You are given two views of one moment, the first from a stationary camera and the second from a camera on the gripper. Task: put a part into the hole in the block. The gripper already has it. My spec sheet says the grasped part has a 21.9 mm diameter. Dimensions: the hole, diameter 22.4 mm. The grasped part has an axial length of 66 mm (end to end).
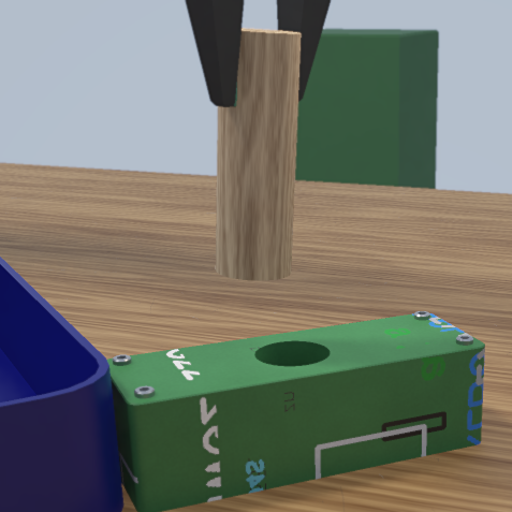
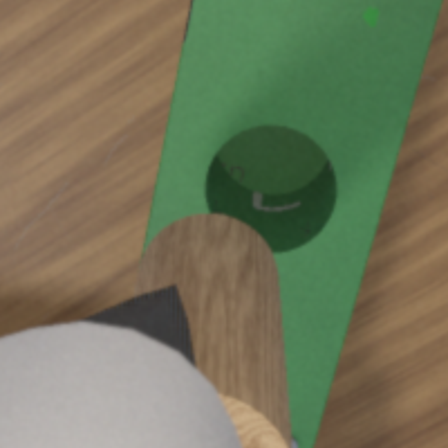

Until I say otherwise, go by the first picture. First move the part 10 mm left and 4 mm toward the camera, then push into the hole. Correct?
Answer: Not yet. That move goes the wrong way. Tilt the part's tail end 4.0° left, pivoting on its tip. Move the part 10 mm right and 4 mm toward the camera. Then push it straight in.
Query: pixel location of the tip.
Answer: (253,270)
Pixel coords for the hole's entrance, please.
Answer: (292,353)
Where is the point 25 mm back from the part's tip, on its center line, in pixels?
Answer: (255,184)
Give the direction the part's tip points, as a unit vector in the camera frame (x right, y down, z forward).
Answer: [-0.07, 0.93, 0.36]
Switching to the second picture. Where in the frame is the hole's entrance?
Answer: (270,190)
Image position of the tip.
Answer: (208,282)
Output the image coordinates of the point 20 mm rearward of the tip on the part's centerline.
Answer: (205,329)
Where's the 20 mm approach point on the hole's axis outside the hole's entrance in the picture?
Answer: (268,233)
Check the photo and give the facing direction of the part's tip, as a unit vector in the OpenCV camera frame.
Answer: [-0.01, -0.46, 0.89]
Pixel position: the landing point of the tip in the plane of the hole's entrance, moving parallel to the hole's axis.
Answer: (216,227)
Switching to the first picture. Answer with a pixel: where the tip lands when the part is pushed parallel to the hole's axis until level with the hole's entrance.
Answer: (257,349)
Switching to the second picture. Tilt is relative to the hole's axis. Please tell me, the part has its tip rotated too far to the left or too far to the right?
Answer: Too far to the left.
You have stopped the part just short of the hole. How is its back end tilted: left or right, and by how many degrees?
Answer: Right, 1.8°
